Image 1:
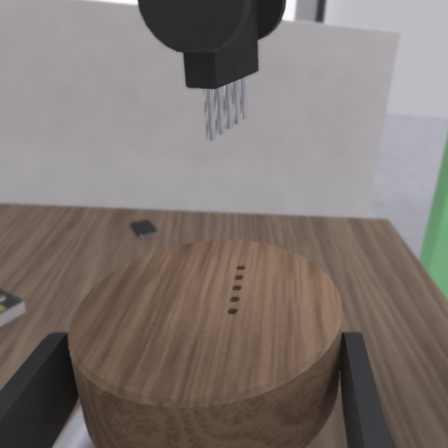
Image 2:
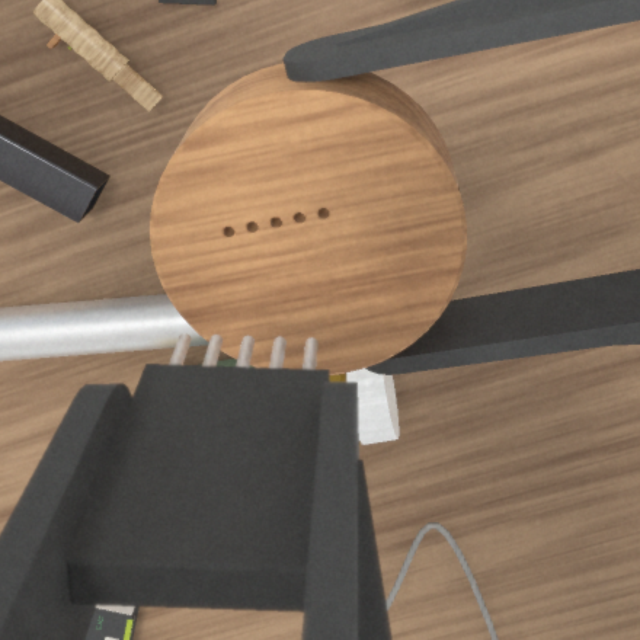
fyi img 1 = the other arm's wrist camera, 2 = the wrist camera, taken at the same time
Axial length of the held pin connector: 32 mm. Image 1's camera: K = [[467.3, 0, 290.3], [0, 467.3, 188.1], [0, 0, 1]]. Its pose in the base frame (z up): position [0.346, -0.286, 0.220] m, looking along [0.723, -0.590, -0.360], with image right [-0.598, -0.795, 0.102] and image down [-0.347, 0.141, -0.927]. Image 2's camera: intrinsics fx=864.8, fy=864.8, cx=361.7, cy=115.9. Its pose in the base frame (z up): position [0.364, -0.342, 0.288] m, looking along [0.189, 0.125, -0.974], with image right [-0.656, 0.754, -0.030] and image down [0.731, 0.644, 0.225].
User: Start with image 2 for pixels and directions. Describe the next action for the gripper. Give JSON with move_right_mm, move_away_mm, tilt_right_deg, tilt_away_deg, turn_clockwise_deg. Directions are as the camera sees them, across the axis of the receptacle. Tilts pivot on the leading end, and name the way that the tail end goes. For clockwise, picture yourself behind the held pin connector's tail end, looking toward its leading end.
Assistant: {"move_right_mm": 0.1, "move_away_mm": 0.0, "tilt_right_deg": 0, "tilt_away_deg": 0, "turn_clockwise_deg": -14}
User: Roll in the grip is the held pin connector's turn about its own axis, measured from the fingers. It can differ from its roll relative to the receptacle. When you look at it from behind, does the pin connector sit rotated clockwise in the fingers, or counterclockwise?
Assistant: clockwise
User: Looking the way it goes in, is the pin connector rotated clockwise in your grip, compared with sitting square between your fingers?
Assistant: Yes
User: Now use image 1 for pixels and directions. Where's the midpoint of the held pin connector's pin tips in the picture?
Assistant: (228,128)
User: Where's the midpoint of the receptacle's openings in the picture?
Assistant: (236,287)
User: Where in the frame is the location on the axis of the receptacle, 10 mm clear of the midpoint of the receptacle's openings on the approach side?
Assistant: (234,238)
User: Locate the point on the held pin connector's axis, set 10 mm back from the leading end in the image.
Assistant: (225,63)
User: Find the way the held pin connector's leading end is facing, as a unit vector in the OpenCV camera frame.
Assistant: [0.00, 0.93, 0.36]
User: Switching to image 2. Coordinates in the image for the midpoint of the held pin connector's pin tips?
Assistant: (248,341)
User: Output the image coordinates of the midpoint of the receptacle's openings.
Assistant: (275,223)
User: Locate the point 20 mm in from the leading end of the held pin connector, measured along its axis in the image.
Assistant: (218,470)
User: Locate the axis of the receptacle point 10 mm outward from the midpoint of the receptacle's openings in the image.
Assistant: (268,256)
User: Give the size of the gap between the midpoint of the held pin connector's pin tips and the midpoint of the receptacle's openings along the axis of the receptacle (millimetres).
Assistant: 29.6
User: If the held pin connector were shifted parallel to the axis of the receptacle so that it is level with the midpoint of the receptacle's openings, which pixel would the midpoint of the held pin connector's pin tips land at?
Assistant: (275,223)
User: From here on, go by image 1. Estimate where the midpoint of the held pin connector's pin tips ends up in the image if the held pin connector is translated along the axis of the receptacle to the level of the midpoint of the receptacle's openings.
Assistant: (236,287)
